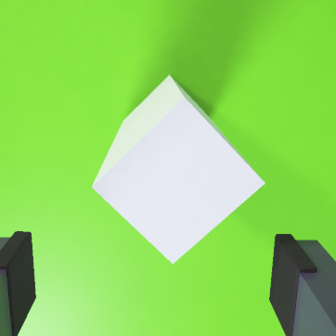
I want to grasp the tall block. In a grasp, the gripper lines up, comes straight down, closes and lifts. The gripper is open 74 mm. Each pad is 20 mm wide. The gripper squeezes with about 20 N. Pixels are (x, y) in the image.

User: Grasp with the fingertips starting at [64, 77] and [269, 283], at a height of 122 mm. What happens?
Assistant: The fingers miss it, and close on air.
